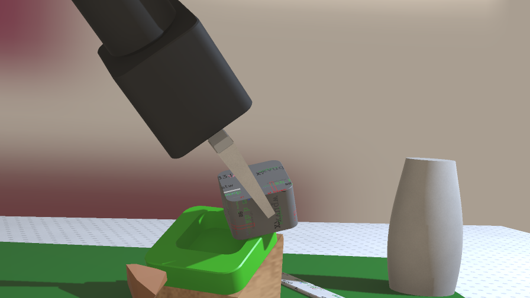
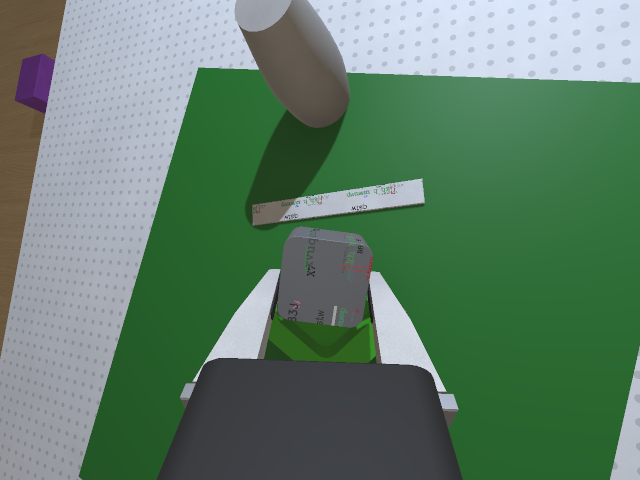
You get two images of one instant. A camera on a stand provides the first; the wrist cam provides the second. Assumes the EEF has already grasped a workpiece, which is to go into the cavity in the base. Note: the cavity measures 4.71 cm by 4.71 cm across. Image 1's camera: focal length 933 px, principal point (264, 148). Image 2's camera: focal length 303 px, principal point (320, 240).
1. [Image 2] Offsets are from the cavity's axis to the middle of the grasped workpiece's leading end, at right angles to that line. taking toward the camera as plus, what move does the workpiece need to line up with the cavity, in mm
-29.9 mm
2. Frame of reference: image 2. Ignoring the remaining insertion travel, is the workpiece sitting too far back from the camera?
No.
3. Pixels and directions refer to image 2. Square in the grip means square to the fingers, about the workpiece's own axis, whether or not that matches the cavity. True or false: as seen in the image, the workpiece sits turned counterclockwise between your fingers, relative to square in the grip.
False
